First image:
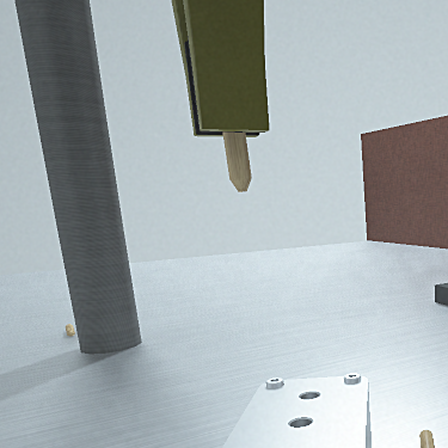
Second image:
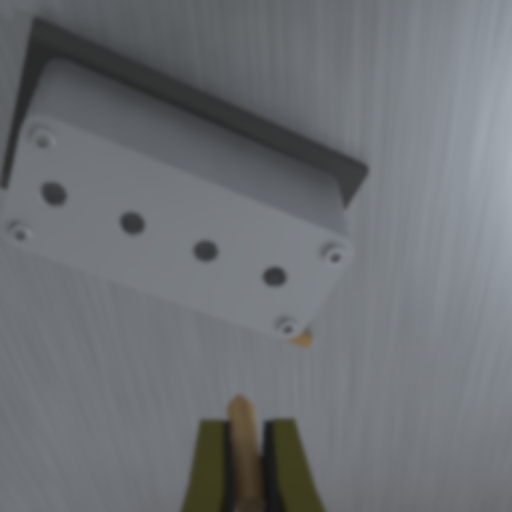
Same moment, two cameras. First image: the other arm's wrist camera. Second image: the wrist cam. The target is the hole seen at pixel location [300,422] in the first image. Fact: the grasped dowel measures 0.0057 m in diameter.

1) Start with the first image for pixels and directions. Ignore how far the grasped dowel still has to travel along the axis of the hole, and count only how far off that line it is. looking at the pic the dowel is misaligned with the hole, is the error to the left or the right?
to the left
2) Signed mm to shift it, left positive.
-9 mm
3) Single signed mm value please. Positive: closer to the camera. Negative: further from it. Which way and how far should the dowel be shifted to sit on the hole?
5
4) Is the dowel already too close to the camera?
No
